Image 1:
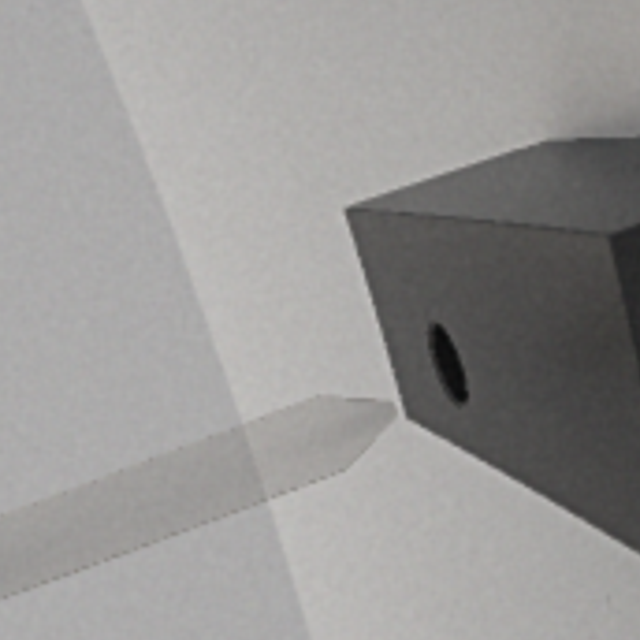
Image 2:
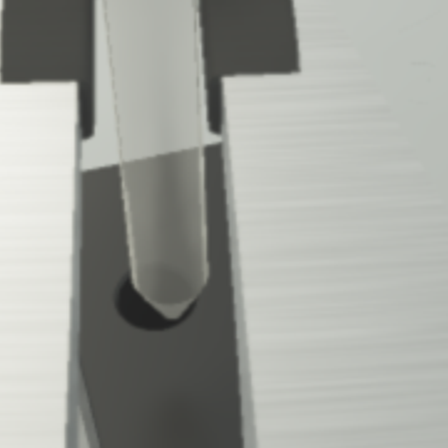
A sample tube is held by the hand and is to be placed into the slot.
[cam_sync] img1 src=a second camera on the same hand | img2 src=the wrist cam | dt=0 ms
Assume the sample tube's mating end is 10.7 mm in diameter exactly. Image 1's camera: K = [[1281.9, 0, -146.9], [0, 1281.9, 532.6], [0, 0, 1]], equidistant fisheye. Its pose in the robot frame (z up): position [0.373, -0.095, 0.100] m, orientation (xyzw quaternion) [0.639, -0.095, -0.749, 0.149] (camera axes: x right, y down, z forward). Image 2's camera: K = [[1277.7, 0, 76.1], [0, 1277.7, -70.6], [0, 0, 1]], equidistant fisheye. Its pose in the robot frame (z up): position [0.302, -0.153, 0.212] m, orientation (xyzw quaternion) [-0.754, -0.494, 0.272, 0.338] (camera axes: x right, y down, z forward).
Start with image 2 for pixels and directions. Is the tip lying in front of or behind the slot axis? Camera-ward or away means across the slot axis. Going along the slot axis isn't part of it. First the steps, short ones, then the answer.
Image 2: tip at [172, 311], slot at [155, 296]
Image 1: tip at [394, 409], slot at [447, 364]
Let g be the gap along the axis, d the offset away from image 2's camera, and s the offset to the right in image 2
s ≈ 2.5 mm
In image 2 it looks -2.4 mm out along the axis: 0.57 g + 0.82 d - 0.01 s = -2.4
In image 1 it looks 9.0 mm out along the axis: 0.95 g + 0.28 d - 0.14 s = 9.0
Solving: g = 13.5 mm, d = -12.2 mm
Final answer: in front

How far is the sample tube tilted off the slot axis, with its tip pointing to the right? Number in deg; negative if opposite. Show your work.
Tip at [172, 311]
50 mm back along its center line: [155, 77]
If it were straight, that would be at [163, 76]
The difference has a component of 7.7 px to the left
At about 8.38 px/mm, that's 7.7 / 8.38 = 0.9 mm
Its back end leans asin(0.9 / 50) = 1° that way, so its tip points to the right
Final answer: 1

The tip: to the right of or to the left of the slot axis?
right

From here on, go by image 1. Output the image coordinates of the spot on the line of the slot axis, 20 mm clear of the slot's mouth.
[324, 409]

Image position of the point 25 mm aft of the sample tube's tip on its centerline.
[225, 473]

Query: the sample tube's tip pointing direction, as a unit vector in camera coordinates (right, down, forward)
[0.92, -0.35, -0.17]

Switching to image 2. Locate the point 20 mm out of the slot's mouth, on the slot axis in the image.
[151, 221]

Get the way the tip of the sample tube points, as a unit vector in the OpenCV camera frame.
[0.10, 0.78, 0.62]

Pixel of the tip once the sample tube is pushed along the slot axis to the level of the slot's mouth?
[174, 358]

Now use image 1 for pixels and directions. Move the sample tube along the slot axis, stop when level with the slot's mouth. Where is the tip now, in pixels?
[479, 377]

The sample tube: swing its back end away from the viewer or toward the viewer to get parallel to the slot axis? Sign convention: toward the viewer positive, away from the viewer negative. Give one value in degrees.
0
